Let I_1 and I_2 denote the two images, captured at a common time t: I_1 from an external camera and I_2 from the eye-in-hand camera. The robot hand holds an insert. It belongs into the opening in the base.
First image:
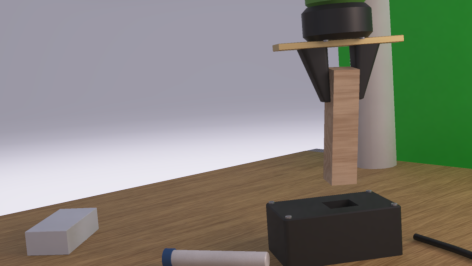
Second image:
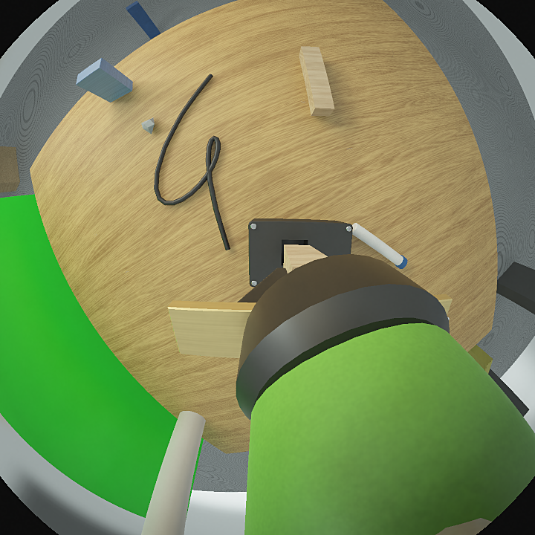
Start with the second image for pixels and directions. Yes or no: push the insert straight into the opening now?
No. Tilt the insert's back end 2° right and 5° down in the image, pivoting on its tip. Then slide it straight in.
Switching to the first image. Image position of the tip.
[339, 181]
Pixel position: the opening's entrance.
[339, 203]
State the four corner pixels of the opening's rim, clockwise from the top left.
[321, 202], [348, 199], [359, 205], [330, 208]
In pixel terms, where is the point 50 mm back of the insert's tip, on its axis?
[340, 128]
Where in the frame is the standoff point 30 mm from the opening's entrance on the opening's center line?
[338, 172]
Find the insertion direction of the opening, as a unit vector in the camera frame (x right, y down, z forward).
[0.07, 0.99, 0.13]
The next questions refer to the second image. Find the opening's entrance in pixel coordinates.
[294, 252]
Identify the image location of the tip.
[296, 257]
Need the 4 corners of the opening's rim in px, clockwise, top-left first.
[281, 239], [308, 240], [306, 265], [281, 265]
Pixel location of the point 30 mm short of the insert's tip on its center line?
[299, 263]
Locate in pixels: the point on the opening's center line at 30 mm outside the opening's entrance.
[298, 260]
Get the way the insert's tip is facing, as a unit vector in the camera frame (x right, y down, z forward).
[0.04, -0.20, 0.98]
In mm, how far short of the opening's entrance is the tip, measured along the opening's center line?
21.7 mm
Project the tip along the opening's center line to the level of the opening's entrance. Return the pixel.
[293, 252]
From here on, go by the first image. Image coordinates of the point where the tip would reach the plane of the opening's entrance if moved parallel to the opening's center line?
[340, 203]
